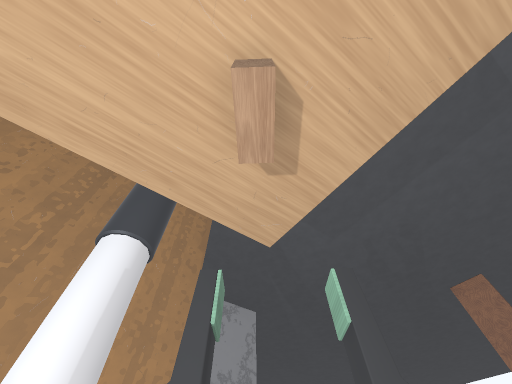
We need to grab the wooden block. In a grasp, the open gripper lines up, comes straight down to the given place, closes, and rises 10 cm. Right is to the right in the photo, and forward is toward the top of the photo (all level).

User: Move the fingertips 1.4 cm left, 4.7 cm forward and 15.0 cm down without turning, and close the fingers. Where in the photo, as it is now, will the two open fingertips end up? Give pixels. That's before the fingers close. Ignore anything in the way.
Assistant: [221, 106] and [280, 105]

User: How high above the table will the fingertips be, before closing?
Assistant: 4.5 cm

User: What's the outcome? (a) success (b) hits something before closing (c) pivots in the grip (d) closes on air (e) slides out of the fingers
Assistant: a
